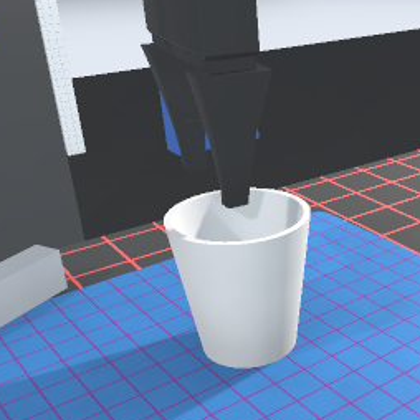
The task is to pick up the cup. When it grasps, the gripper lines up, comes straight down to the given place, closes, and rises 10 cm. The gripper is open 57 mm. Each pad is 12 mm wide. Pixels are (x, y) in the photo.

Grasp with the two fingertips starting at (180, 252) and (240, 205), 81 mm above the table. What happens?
The fingers miss it, and close on air.
